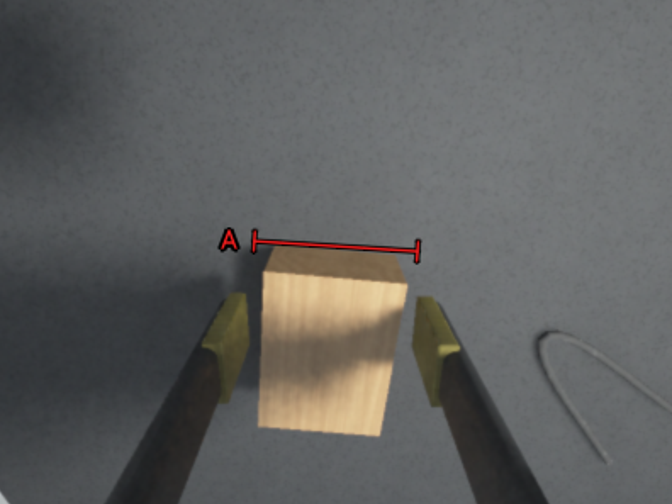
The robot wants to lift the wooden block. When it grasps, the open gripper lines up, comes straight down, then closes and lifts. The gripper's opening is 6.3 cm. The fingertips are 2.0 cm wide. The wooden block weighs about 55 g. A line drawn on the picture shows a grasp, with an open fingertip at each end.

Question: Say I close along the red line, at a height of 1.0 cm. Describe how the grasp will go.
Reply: It's held firmly, and lifts cleanly.
